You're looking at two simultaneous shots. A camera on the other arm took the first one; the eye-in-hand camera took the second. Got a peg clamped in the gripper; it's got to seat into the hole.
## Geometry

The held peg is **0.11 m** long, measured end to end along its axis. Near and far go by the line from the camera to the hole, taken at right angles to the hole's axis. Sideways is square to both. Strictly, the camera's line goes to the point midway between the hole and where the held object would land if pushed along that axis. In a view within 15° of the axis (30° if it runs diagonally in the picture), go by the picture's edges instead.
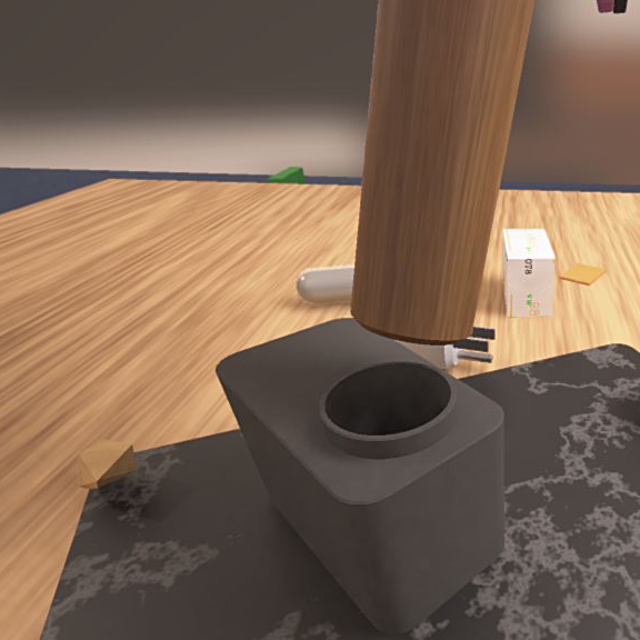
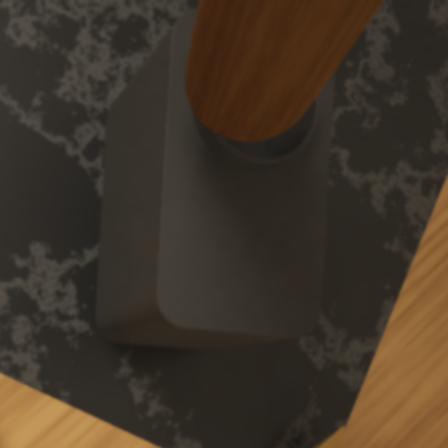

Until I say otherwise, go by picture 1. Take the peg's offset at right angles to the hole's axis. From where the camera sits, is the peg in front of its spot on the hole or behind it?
behind
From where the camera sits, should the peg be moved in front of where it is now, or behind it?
in front
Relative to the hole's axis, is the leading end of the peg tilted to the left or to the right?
left
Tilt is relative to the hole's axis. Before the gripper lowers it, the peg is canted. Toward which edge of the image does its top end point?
Right
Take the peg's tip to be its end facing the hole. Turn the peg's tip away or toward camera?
away
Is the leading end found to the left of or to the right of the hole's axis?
right
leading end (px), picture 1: (412, 328)
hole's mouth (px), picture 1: (389, 395)
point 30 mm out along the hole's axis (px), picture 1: (370, 287)
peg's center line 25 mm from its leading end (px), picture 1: (426, 229)
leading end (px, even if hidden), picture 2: (249, 78)
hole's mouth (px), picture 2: (262, 97)
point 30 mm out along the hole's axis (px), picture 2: (334, 40)
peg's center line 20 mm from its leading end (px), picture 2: (267, 37)
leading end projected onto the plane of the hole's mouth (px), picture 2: (221, 102)
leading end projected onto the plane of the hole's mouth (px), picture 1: (418, 373)
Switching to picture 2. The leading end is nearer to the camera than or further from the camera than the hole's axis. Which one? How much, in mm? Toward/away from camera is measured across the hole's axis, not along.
10.8 mm nearer
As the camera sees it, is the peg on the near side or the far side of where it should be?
the near side
